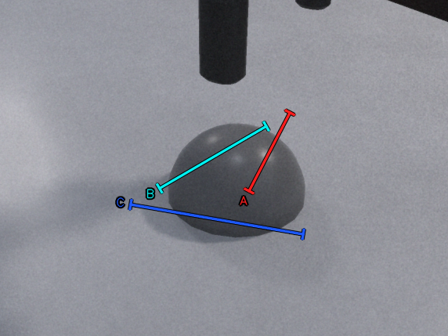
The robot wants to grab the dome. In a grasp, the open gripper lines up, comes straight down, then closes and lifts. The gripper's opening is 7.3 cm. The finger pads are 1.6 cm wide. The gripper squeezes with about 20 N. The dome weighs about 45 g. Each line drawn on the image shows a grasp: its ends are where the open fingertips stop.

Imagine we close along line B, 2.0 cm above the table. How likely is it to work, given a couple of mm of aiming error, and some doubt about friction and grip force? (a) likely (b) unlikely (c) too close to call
b
